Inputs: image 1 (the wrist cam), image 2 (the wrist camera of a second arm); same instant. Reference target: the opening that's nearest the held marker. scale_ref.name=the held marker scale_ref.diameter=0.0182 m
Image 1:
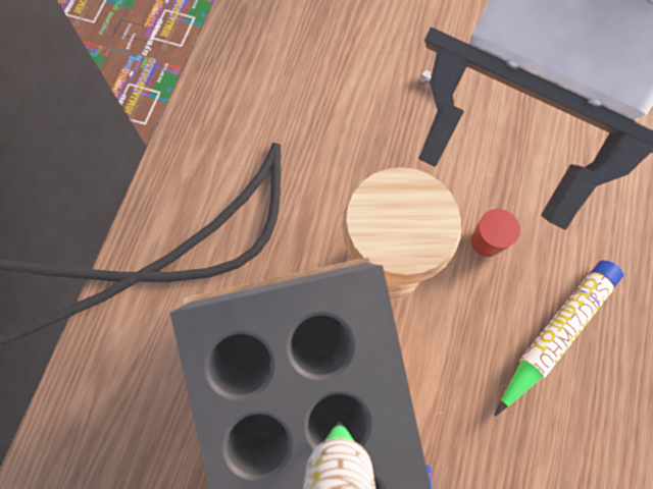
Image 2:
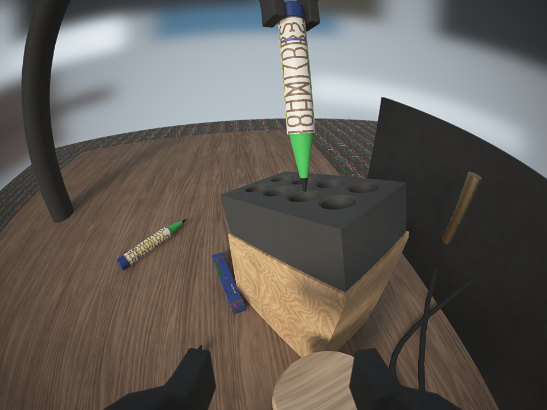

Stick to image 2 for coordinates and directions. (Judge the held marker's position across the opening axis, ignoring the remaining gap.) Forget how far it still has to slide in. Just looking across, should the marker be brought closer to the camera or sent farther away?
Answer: farther away
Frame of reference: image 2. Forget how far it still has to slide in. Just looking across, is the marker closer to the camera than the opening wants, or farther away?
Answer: closer
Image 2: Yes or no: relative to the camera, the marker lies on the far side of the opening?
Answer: No
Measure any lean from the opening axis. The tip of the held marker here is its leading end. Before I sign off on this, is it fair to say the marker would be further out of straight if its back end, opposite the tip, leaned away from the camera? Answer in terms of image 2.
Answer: Yes
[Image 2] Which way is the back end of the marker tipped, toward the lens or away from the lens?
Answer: Away from the lens
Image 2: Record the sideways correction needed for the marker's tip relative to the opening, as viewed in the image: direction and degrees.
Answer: Right, 5.7°
